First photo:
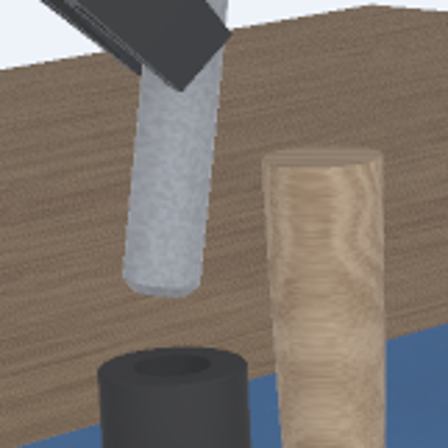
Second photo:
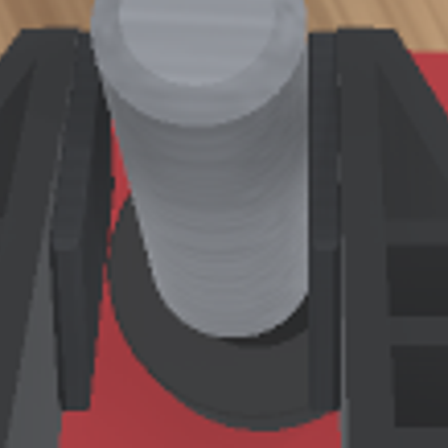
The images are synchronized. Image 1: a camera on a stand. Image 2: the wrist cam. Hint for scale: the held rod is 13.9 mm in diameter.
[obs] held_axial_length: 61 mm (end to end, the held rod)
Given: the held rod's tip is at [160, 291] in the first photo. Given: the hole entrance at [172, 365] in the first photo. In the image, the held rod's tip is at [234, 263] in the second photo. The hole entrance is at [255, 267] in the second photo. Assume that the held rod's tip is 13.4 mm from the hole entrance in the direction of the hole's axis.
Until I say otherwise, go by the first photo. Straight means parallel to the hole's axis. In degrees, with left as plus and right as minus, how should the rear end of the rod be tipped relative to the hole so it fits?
+9°

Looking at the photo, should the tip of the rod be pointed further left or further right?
It should be pointed further right.

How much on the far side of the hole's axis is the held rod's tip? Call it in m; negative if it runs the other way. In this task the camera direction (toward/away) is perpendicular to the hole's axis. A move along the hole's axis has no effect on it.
0.0010

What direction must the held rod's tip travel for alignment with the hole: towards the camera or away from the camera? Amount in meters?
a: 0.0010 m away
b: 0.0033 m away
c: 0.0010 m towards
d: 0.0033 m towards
c

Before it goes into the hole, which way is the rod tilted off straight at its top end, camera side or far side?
Far side

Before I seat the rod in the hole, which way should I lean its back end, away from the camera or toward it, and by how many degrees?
Toward the camera, by 3 degrees.
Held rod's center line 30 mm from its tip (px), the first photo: [176, 124]
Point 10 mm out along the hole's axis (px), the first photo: [169, 311]
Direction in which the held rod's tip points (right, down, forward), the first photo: [-0.10, 0.98, 0.17]
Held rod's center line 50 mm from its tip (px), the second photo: [205, 67]
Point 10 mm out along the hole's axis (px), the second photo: [252, 256]
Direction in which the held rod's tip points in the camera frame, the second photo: [0.05, 0.39, 0.92]
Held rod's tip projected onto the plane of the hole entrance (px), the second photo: [239, 278]
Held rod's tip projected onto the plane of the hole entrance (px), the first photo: [164, 364]
